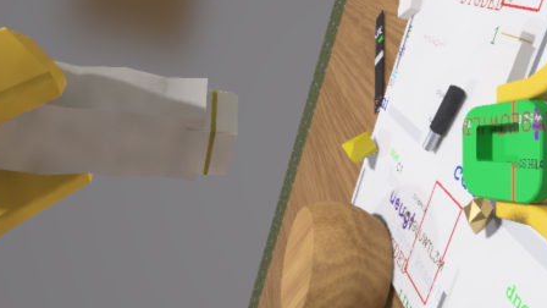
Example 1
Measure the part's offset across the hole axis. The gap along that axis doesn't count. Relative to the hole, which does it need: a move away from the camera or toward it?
away
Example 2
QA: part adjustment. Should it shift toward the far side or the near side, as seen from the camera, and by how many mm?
Far side, 2 mm
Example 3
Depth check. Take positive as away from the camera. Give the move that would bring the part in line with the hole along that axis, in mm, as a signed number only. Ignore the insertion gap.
+2
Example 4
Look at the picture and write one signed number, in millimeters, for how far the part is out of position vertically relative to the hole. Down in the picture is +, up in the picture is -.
-1 mm
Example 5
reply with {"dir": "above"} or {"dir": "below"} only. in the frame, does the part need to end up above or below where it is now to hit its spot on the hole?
{"dir": "below"}
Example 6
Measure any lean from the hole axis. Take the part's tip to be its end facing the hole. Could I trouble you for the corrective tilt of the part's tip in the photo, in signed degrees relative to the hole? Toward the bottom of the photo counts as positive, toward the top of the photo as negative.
-4°
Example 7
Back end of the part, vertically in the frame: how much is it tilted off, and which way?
4°, up
